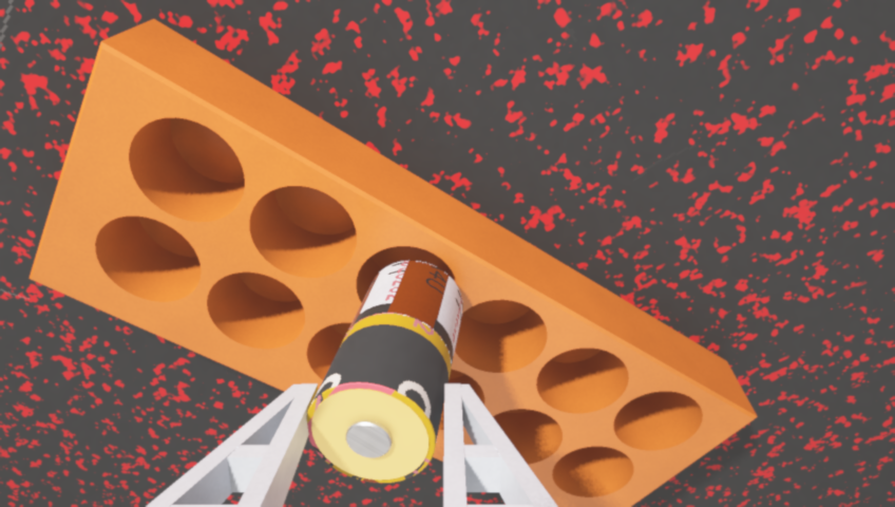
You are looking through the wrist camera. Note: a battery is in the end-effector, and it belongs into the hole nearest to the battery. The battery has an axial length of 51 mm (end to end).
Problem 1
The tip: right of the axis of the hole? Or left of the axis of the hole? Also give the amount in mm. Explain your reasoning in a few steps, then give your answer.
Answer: Tip at (415, 302), hole at (406, 288)
Gap along the axis ≈ 3.6 mm
Pushed straight in, it lands at (416, 294)
Its miss has a component of 10.8 px right
Scale that way ≈ 3.62 px/mm
Offset = 10.8 / 3.62 = 3.0 mm
Answer: Right, 3.0 mm

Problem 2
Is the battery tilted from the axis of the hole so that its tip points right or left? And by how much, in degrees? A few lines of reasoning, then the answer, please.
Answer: Tip at (415, 302)
50 mm back along its center line: (369, 436)
If it were straight, that would be at (397, 456)
The difference has a component of 30.0 px left
At about 5.09 px/mm, that's 30.0 / 5.09 = 5.9 mm
Its tail end leans asin(5.9 / 50) = 7° that way, so its tip points right
Answer: Right, 7°

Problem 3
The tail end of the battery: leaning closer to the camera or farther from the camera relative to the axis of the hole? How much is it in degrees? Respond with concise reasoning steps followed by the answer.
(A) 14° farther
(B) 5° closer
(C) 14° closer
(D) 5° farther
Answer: If it were straight, the battery would be seen about 38° from end-on
It's seen about 33° from end-on
Its tail end leans 38 - 33 = 5° closer to the camera, so its tip points farther from the camera
Answer: B

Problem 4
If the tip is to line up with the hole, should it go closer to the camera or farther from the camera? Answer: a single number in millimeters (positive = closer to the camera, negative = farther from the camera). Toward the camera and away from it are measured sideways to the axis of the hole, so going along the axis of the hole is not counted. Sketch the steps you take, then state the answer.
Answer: Tip at (415, 302), hole at (406, 288)
Gap along the axis ≈ 3.6 mm
Pushed straight in, it lands at (416, 294)
Its miss has a component of 4.2 px farther from the camera
Scale that way ≈ 2.9 px/mm
Offset = 4.2 / 2.9 = 1.4 mm
Answer: 1.4
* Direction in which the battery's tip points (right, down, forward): [0.13, -0.45, 0.88]
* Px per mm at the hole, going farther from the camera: 2.9
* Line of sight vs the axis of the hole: 37°
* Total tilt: 8°
